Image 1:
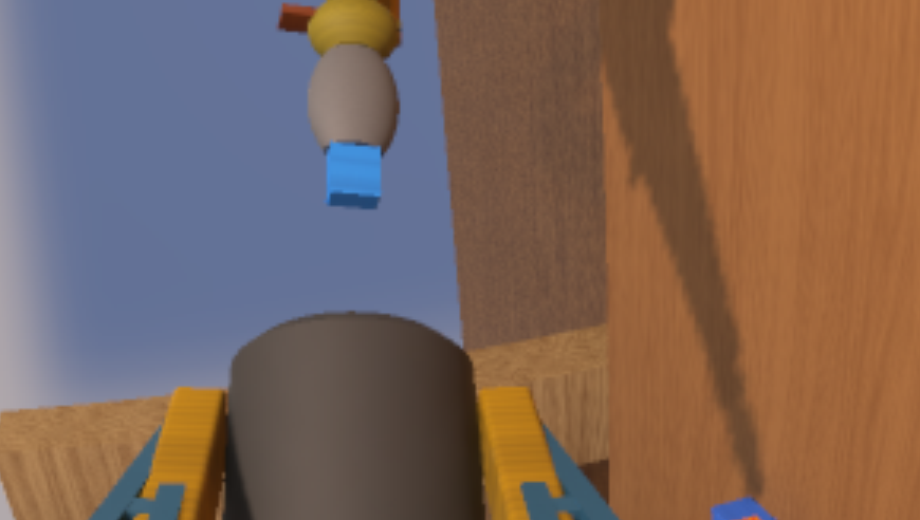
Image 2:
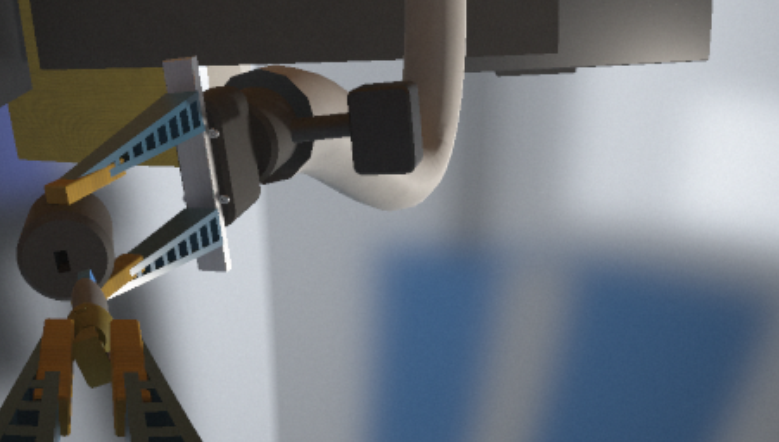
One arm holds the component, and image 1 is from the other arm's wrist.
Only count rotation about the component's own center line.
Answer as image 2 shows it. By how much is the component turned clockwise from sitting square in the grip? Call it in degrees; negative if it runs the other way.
-22

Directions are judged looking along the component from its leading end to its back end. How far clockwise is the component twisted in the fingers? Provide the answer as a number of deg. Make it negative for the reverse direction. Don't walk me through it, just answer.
22

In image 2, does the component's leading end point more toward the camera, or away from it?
away
